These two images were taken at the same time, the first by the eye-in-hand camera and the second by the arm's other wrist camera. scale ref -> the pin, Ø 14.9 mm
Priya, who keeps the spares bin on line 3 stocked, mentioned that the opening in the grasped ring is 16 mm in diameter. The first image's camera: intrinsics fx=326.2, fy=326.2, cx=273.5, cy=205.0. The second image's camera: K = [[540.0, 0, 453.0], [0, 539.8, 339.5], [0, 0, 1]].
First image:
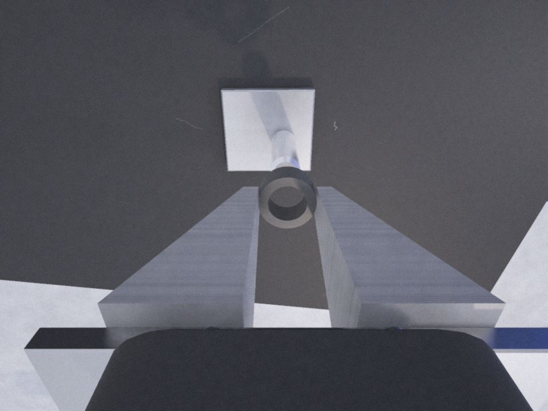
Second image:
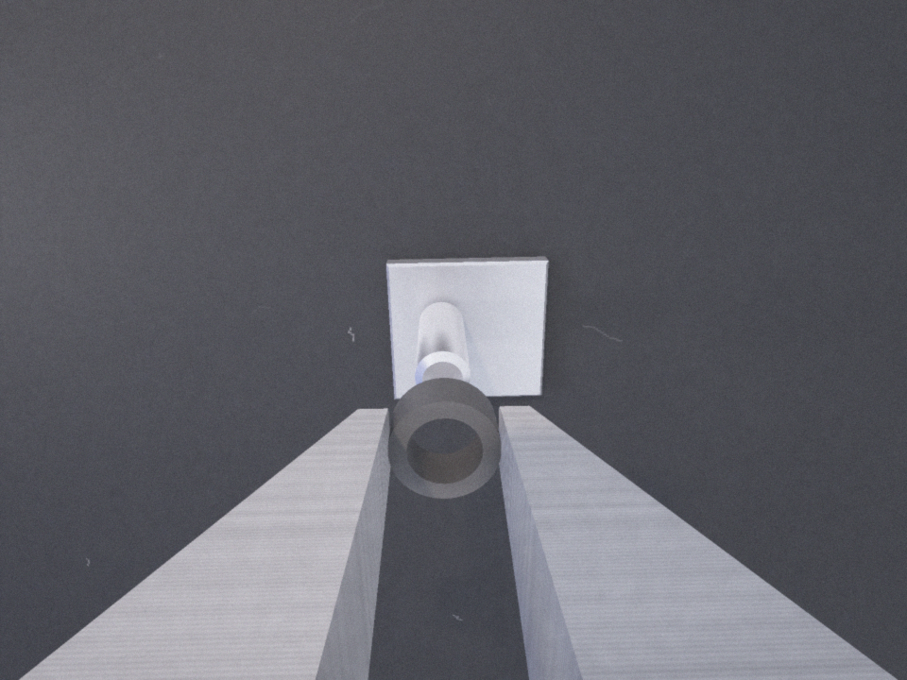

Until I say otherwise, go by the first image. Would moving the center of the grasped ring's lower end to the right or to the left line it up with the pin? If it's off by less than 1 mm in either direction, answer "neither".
neither
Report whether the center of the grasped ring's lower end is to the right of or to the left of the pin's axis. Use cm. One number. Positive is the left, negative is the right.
0.00
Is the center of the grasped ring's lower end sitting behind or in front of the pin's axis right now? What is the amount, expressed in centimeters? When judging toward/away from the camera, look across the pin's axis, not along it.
0.05 cm in front
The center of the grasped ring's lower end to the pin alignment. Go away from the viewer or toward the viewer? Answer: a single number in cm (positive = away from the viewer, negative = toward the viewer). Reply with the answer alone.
0.05
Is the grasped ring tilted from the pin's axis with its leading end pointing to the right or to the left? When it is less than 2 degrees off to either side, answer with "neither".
neither
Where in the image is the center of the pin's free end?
(285, 172)
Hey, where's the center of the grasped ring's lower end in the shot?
(286, 191)
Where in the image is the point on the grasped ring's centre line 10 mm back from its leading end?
(287, 202)
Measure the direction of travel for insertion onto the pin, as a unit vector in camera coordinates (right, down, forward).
[0.00, -0.50, 0.87]
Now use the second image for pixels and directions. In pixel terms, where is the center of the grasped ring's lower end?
(443, 424)
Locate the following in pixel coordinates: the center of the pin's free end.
(442, 380)
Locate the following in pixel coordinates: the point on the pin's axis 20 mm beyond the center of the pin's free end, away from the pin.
(443, 418)
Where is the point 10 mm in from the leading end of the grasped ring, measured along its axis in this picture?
(444, 448)
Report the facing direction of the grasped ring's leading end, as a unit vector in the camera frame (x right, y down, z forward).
[-0.04, -0.37, 0.93]
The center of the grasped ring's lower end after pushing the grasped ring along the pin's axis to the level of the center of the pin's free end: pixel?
(442, 382)
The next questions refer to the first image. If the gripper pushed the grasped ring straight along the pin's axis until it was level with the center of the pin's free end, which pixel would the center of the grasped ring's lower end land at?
(285, 171)
